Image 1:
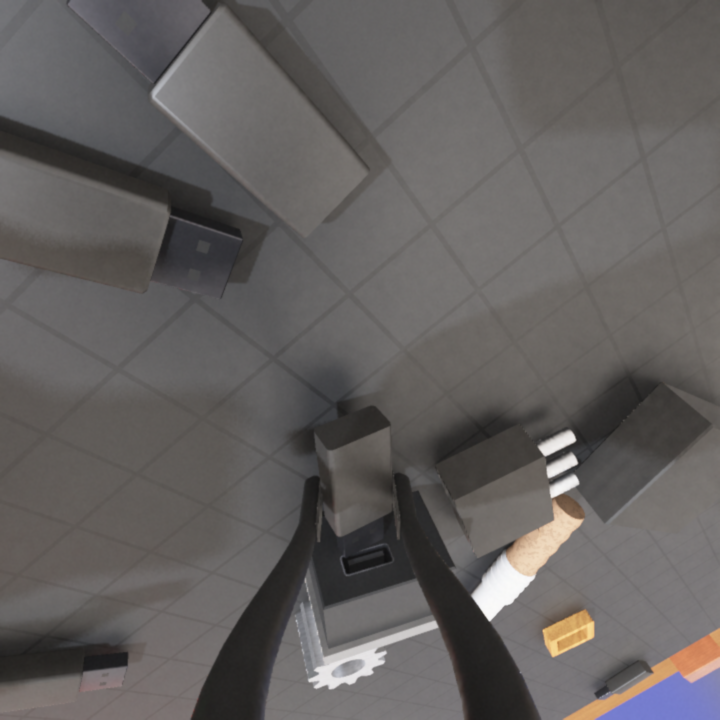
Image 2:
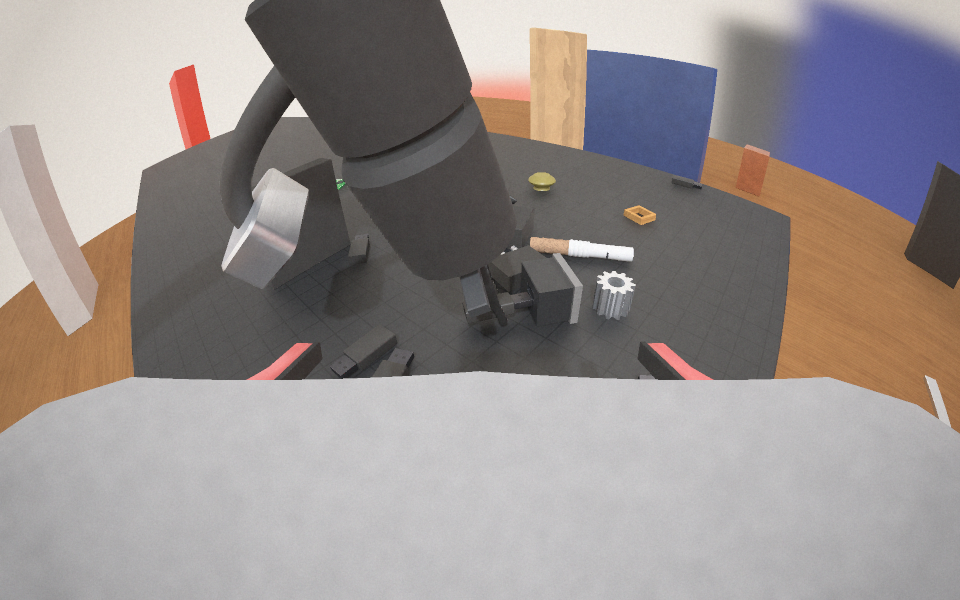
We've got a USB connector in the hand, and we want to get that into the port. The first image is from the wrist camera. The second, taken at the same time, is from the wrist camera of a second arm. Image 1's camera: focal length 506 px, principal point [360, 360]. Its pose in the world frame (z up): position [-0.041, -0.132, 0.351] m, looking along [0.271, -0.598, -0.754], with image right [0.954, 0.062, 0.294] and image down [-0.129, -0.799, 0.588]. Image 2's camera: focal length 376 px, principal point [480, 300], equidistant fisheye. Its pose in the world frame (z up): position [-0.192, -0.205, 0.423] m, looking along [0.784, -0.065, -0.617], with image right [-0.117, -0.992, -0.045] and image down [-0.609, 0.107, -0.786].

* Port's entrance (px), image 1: [366, 559]
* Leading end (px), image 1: [361, 542]
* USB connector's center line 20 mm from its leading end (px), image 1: [357, 492]
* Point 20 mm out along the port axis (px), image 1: [366, 513]
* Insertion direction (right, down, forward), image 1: [0.02, 0.79, 0.62]
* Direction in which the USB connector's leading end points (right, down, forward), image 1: [0.05, 0.82, 0.58]
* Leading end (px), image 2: [530, 298]
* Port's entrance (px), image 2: [530, 291]
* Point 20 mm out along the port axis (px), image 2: [499, 296]
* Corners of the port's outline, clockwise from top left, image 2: [527, 282], [534, 294], [533, 301], [527, 289]
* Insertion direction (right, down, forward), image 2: [0.98, -0.16, 0.13]
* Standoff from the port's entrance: 0 mm
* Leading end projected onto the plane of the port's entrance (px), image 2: [530, 298]
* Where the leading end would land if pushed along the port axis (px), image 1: [361, 542]

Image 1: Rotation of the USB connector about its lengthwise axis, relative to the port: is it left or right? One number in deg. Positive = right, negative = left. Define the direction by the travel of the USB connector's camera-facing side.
12.1

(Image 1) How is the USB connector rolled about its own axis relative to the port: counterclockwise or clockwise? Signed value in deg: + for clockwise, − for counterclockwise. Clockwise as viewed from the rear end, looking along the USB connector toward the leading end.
-12.1

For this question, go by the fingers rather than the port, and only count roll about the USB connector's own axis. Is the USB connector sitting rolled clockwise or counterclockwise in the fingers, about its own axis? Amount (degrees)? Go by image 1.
Counterclockwise, 27.5°

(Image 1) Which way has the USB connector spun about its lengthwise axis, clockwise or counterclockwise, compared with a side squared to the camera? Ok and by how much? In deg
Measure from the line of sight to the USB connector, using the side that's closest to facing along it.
Counterclockwise, 25.5°

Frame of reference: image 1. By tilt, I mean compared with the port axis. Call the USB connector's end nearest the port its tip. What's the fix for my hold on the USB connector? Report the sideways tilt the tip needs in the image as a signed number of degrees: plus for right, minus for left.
-1.8°

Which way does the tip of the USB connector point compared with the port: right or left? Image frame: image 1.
Right

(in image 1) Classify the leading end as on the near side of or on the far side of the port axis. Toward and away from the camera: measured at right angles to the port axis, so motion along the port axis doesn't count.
Far side

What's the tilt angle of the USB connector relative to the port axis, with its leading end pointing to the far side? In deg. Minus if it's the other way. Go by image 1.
-2.9

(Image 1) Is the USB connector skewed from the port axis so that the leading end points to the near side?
Yes

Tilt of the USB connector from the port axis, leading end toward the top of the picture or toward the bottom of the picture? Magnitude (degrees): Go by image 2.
Up, 3.1°

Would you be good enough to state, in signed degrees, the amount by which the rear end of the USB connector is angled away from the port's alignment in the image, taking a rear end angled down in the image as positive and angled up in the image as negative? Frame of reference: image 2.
+3.1°
